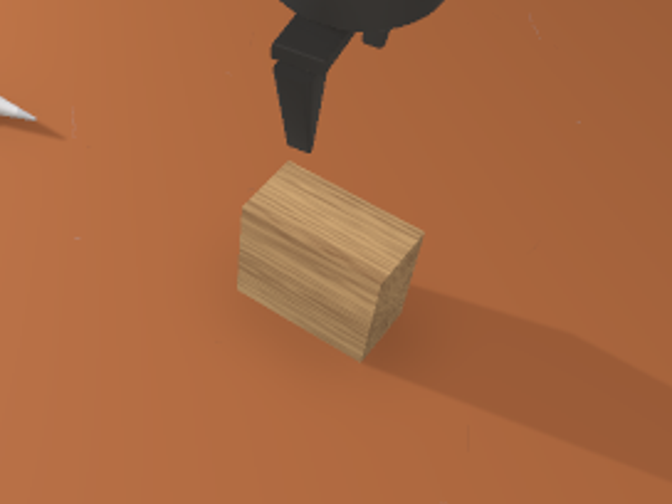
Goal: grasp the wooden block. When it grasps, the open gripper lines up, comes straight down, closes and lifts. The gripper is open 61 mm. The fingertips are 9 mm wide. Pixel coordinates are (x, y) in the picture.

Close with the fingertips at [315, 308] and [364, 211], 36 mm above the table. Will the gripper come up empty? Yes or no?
No
